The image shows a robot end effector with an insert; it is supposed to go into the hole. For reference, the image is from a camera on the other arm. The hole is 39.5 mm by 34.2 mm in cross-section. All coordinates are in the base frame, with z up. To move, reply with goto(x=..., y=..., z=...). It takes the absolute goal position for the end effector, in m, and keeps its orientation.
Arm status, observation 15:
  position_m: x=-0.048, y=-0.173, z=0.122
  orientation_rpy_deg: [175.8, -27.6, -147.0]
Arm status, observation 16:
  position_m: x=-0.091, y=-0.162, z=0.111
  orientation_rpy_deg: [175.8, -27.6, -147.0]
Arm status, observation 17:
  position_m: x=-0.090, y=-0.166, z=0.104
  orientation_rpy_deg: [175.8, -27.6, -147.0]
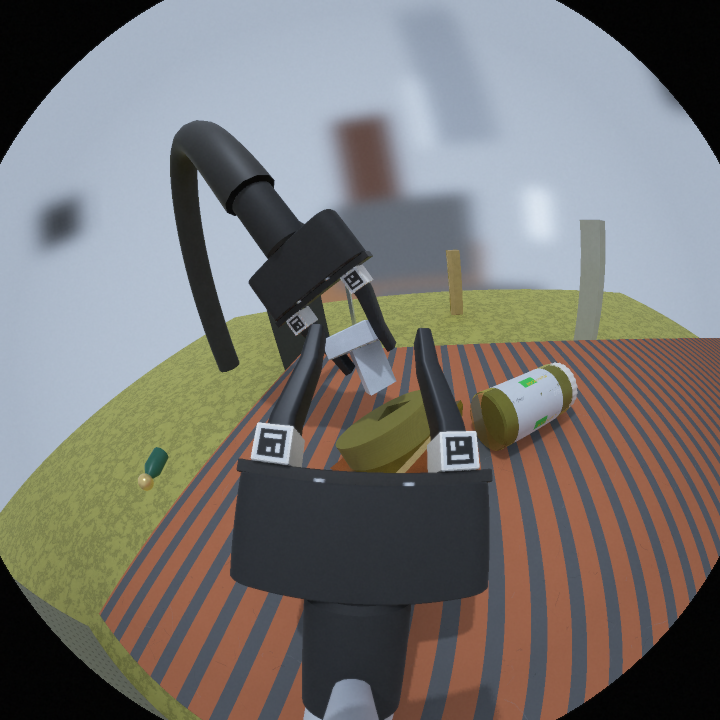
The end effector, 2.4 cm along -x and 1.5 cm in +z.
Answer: goto(x=-0.114, y=-0.166, z=0.119)
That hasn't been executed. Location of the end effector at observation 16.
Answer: x=-0.091, y=-0.162, z=0.111
